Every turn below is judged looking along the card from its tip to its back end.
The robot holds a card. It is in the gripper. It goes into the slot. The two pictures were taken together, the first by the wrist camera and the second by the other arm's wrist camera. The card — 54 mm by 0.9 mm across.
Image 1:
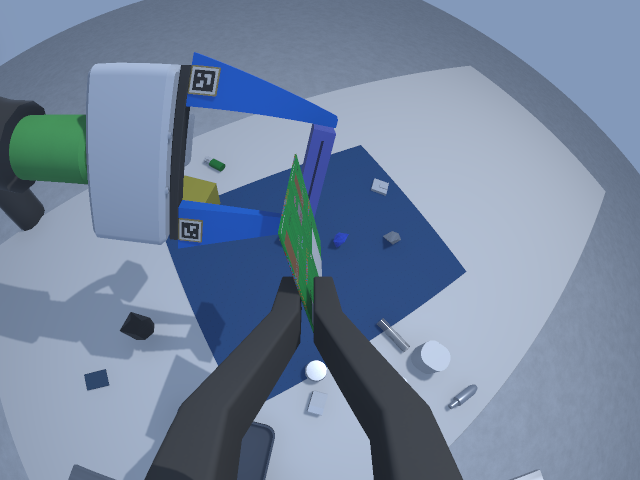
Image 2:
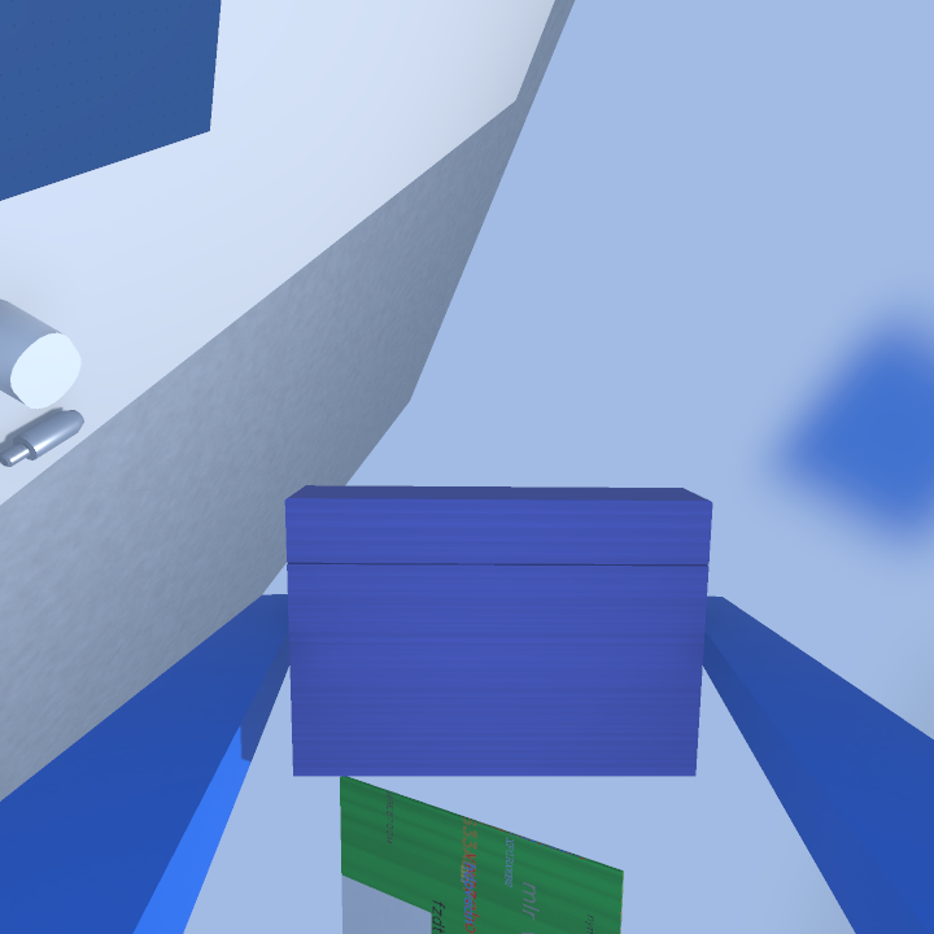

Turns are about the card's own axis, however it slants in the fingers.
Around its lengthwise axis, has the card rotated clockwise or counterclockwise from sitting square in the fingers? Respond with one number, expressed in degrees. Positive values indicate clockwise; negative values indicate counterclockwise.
14.0
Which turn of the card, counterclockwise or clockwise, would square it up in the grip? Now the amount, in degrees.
14.0 degrees counterclockwise
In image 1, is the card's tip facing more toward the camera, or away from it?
away
